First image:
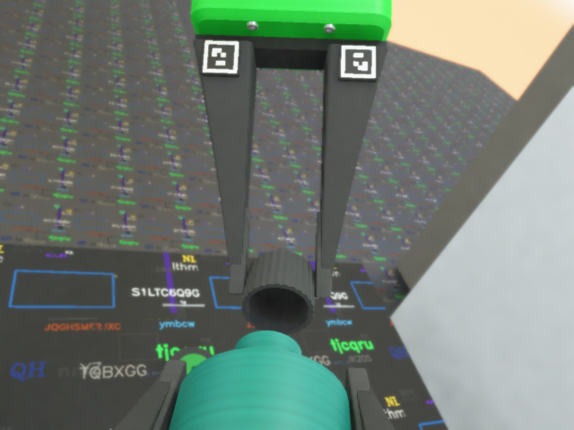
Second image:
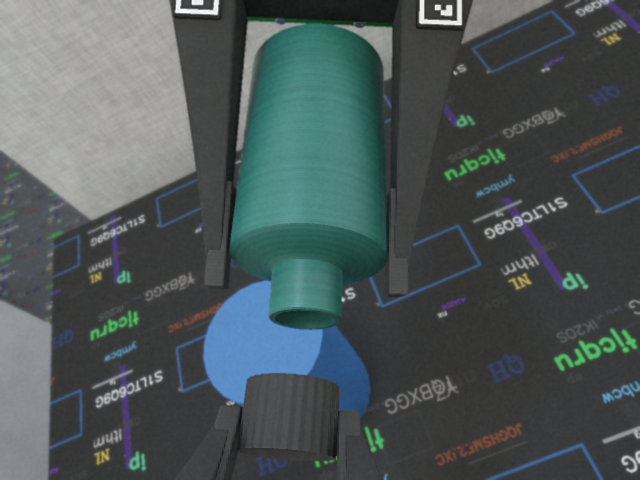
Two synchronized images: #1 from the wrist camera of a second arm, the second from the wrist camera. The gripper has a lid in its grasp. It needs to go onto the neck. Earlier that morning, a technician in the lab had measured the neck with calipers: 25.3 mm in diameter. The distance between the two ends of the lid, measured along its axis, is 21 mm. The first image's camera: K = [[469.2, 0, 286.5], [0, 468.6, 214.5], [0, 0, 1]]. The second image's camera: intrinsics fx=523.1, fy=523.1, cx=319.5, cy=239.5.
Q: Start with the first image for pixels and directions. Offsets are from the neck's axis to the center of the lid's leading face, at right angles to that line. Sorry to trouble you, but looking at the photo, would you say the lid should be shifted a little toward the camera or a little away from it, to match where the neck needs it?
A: away
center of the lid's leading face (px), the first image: (277, 310)
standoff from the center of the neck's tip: 22 mm
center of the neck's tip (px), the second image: (304, 320)
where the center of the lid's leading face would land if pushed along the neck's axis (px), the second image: (297, 318)
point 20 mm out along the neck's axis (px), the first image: (271, 315)
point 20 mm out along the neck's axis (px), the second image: (301, 378)
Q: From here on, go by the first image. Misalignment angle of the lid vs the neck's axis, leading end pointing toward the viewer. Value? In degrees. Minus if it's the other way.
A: -3
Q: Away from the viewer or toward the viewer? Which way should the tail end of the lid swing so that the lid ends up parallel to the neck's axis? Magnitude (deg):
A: 3° away
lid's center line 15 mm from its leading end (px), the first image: (280, 285)
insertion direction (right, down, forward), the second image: [0.04, -0.90, 0.43]
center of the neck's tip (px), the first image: (267, 353)
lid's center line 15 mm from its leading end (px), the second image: (288, 433)
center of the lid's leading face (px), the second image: (293, 384)
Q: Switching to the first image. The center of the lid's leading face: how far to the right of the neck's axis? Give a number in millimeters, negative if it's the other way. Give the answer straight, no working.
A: 3
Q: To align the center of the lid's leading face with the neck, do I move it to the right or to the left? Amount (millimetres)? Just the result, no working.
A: 3 mm left
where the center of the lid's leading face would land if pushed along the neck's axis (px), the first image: (274, 352)
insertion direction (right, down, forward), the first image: [-0.03, 0.53, -0.85]
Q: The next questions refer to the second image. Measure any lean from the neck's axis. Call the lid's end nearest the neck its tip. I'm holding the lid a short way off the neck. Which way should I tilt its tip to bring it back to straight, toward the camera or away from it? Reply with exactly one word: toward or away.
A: toward
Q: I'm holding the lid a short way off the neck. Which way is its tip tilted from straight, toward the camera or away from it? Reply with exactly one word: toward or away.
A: away
